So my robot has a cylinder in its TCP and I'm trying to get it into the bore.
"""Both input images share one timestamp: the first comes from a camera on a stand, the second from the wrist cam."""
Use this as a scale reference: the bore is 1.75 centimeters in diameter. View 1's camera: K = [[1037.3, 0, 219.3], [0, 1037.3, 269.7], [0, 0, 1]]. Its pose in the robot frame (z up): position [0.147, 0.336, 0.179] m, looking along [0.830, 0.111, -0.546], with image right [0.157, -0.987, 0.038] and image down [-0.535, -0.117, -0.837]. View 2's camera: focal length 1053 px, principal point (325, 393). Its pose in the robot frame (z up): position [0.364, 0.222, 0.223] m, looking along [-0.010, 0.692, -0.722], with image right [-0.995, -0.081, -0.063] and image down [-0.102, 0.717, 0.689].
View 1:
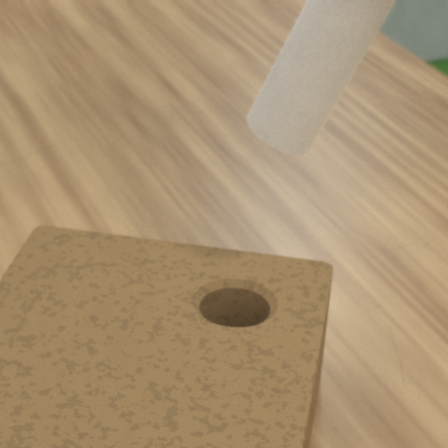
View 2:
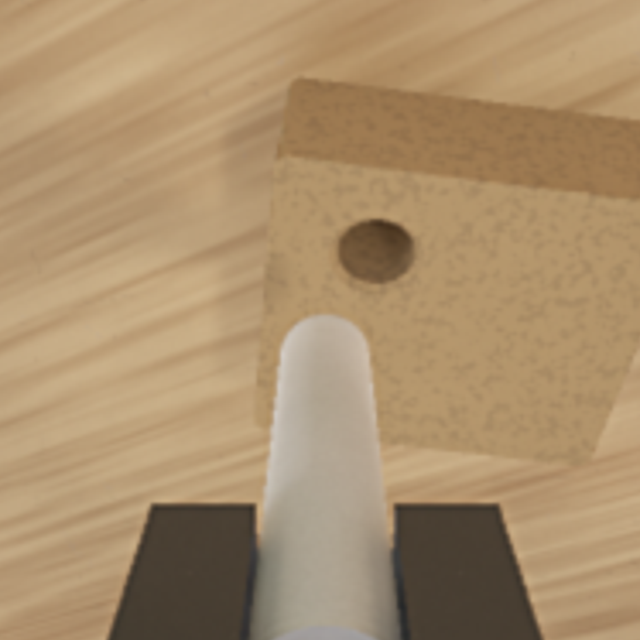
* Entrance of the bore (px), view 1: (235, 302)
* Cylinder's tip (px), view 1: (279, 132)
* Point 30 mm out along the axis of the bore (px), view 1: (241, 194)
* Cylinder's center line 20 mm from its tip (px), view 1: (319, 59)
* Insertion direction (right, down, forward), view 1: [-0.04, 0.84, 0.55]
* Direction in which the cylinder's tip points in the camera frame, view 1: [-0.40, 0.72, 0.57]
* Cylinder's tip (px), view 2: (325, 356)
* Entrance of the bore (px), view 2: (376, 257)
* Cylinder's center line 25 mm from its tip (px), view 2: (325, 408)
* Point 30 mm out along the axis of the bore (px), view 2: (372, 346)
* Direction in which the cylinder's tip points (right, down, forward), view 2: [0.00, -0.37, 0.93]
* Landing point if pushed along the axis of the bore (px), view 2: (337, 226)
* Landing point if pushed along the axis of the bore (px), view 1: (267, 284)
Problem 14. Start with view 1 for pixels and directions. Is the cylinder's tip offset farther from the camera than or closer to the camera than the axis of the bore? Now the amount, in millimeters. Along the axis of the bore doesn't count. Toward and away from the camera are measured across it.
8 mm farther
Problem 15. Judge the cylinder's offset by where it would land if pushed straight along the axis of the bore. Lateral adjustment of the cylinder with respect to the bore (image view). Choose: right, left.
Left
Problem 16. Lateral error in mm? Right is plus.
8 mm
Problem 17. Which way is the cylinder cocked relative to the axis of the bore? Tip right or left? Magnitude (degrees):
21.7 degrees left
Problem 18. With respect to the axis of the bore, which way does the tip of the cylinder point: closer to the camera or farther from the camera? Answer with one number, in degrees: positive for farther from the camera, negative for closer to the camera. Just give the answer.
4.0
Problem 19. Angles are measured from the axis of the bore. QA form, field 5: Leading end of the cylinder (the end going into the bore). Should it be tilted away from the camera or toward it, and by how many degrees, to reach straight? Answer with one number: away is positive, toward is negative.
-4.0°
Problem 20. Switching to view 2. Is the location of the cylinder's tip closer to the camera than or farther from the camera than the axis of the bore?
Closer
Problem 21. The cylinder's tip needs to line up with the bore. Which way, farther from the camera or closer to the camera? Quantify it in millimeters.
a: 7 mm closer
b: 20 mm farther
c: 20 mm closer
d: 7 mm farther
d
